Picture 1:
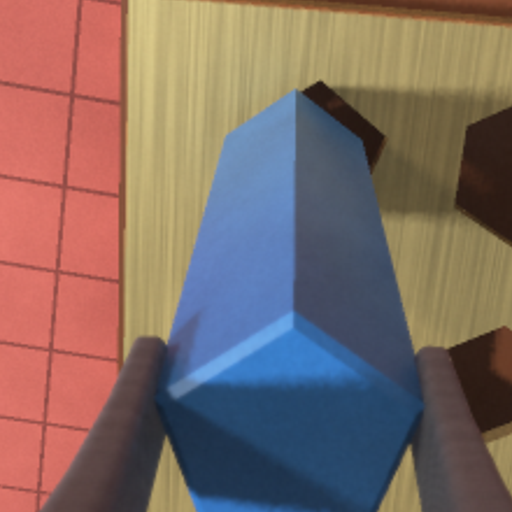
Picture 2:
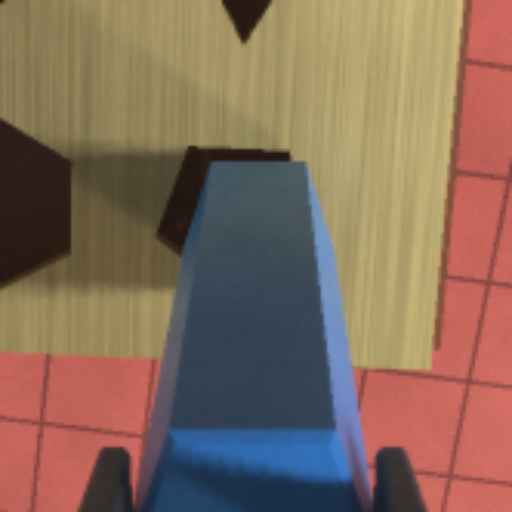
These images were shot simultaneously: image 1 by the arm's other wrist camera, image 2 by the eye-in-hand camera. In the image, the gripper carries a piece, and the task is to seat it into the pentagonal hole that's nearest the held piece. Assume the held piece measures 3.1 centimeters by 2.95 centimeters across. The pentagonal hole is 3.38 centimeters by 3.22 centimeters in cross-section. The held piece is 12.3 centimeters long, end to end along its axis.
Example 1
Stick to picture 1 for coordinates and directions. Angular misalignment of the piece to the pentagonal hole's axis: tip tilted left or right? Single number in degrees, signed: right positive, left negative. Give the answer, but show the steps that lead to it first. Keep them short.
Tip at (293, 158)
50 mm back along its center line: (292, 230)
If it were straight, that would be at (289, 236)
The difference has a component of 3.0 px right
At about 5.46 px/mm, that's 3.0 / 5.46 = 0.5 mm
Its back end leans asin(0.5 / 50) = 1° that way, so its tip points left
Final answer: -1
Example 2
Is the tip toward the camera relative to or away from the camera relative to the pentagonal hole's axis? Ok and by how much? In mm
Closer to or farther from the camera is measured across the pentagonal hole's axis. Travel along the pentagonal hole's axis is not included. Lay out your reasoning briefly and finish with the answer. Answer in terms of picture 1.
Picture 1: tip at (293, 158), pentagonal hole at (313, 155)
Picture 2: tip at (258, 221), pentagonal hole at (235, 215)
Let g be the gap along the axis, d the offset away from picture 1's camera, and s the offset to the right in picture 1
s ≈ -4.7 mm
In picture 1 it looks 0.5 mm out along the axis: 0.28 g + 0.96 d + 0.04 s = 0.5
In picture 2 it looks 1.0 mm out along the axis: 0.27 g - 0.96 d + 0.06 s = 1.0
Solving: g = 3.6 mm, d = -0.3 mm
Final answer: Toward, 0.3 mm
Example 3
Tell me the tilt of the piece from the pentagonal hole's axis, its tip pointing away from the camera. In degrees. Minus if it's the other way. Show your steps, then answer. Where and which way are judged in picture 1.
If it were straight, the piece would be seen about 17° from end-on
It's seen about 15° from end-on
Its back end leans 17 - 15 = 2° toward the camera, so its tip points away from the camera
Final answer: 2
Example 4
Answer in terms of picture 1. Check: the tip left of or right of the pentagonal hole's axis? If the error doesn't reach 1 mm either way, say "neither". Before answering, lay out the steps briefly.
Tip at (293, 158), pentagonal hole at (313, 155)
Gap along the axis ≈ 3.6 mm
Pushed straight in, it lands at (293, 153)
Its miss has a component of 20.3 px left
Scale that way ≈ 4.28 px/mm
Offset = 20.3 / 4.28 = 4.7 mm
Final answer: Left
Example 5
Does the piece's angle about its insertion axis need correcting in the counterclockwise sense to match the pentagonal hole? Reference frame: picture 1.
No.
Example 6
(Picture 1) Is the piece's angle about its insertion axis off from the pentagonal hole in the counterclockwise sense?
Yes.
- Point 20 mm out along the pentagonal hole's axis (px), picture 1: (314, 182)
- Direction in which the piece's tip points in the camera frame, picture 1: [0.00, -0.38, 0.92]
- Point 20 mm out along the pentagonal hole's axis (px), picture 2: (234, 243)
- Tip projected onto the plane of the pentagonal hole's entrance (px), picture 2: (258, 216)
